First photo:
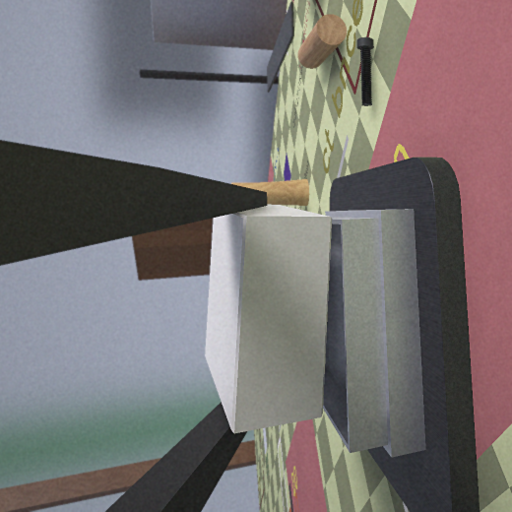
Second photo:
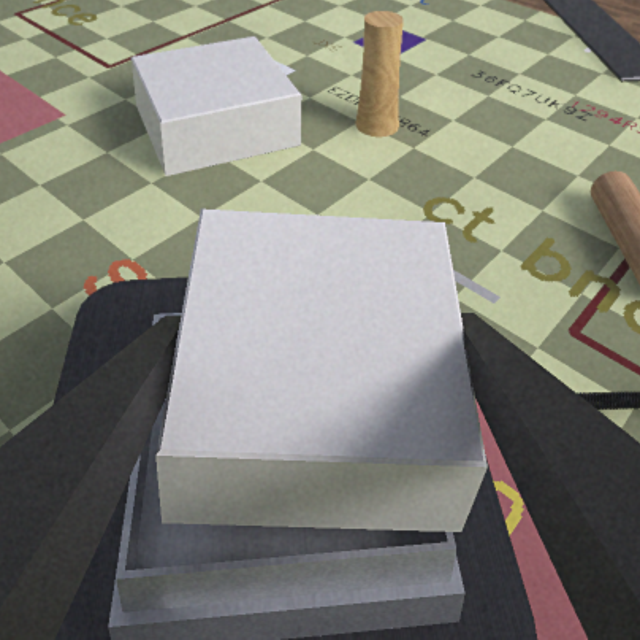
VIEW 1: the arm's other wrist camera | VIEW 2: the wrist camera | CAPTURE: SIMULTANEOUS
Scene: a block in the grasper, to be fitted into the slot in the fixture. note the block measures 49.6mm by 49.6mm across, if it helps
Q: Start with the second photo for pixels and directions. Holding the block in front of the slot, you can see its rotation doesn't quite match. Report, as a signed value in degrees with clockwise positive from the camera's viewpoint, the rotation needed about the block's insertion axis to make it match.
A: -5 degrees

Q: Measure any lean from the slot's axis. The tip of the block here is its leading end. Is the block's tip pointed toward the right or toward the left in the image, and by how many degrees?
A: Toward the left, 3°

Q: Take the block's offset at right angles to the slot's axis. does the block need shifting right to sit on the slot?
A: no

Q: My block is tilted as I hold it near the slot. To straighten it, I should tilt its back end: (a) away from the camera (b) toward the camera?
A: a
